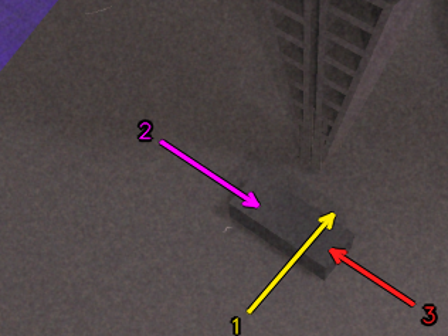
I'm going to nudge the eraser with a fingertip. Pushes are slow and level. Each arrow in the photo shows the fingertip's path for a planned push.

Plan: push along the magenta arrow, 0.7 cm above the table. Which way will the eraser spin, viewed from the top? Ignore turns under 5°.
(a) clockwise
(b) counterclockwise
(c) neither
c
